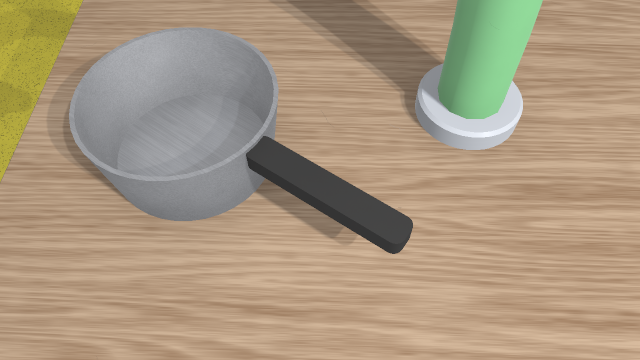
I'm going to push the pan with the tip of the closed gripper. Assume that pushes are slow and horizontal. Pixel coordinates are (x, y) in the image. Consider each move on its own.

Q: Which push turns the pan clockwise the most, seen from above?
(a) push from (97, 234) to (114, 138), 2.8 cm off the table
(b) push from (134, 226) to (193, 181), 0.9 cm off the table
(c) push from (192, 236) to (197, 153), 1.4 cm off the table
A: (a)

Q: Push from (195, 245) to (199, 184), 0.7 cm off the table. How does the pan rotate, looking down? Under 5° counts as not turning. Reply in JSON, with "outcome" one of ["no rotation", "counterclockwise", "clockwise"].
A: {"outcome": "no rotation"}

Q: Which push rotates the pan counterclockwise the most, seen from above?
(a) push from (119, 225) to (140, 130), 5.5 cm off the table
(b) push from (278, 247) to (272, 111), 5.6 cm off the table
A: (b)
